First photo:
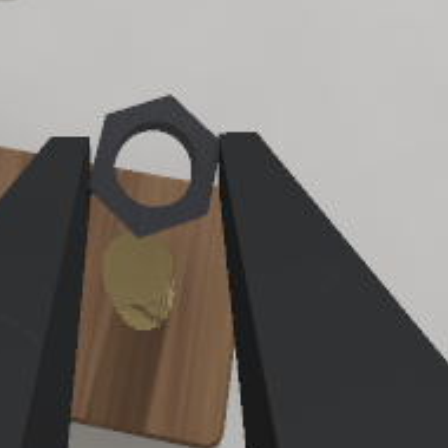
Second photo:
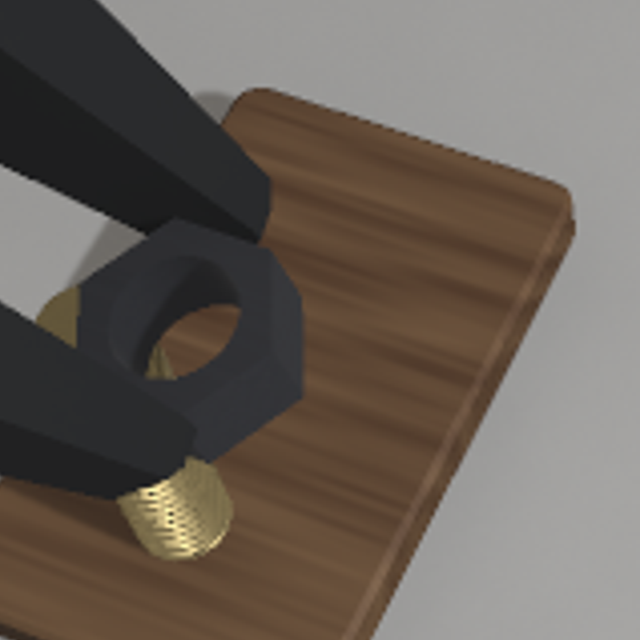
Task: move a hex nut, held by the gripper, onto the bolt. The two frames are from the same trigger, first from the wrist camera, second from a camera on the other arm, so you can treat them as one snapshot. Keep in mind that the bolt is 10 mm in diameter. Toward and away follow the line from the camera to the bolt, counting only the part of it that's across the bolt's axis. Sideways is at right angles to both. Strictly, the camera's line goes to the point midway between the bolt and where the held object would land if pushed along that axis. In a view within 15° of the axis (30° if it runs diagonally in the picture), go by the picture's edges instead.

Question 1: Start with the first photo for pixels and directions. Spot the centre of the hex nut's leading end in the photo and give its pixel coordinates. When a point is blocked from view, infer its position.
(152, 170)

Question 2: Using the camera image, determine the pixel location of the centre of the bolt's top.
(136, 265)

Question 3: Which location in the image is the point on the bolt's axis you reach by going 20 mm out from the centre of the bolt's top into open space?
(130, 238)

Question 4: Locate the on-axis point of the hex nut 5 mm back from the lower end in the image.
(154, 166)

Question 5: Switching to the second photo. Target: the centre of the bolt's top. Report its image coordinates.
(87, 328)

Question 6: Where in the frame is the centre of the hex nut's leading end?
(210, 364)

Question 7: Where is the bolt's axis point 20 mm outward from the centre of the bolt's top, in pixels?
(20, 198)

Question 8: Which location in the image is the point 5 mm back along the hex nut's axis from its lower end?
(189, 336)

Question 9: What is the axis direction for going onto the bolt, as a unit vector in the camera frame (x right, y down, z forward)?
[0.05, 0.51, 0.86]

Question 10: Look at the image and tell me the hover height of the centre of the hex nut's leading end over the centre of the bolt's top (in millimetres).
2.0

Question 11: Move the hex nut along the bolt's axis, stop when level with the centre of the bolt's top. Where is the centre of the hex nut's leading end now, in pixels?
(215, 375)

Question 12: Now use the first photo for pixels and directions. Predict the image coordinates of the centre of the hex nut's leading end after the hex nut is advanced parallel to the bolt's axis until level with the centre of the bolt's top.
(153, 173)

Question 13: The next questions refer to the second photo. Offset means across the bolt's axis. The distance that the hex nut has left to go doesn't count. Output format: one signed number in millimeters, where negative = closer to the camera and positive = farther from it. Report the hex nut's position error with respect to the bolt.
-9.5

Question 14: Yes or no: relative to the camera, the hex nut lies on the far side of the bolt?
No

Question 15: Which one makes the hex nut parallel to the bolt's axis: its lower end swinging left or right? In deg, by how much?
8 deg left
